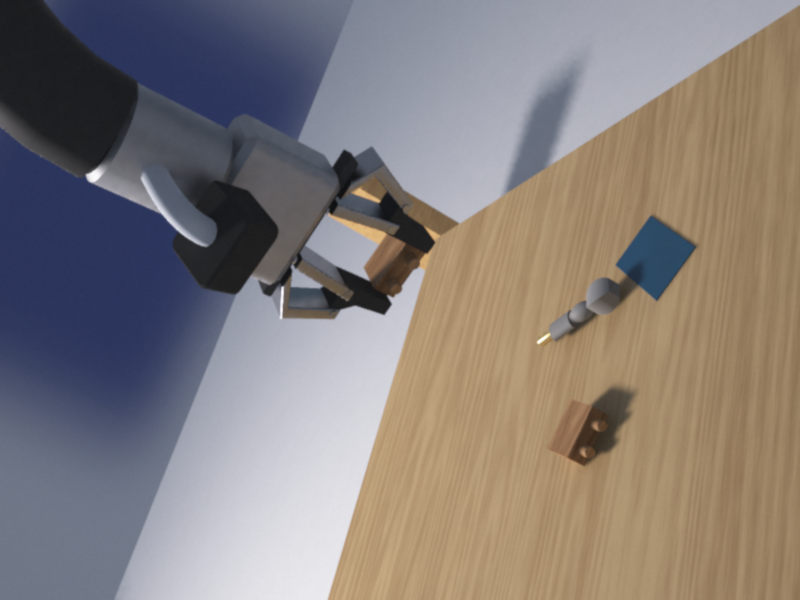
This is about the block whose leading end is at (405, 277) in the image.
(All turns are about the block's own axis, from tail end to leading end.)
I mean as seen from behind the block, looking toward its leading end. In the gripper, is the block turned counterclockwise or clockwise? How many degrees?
0°
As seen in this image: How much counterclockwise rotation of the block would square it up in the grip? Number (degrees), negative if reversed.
0
